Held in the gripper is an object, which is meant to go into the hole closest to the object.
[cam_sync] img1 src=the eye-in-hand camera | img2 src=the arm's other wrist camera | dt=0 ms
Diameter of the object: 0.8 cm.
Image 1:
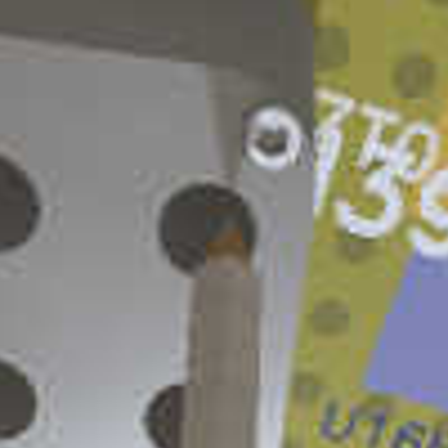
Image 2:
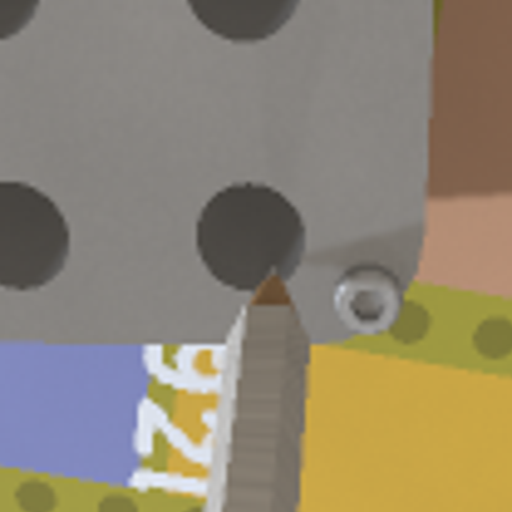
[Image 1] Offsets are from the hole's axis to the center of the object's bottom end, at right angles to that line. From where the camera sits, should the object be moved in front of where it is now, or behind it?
behind

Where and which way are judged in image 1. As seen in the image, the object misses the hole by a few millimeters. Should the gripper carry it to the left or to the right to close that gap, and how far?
To the left, 2.3 mm

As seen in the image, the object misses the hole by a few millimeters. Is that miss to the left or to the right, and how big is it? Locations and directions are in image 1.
To the right, 2.3 mm
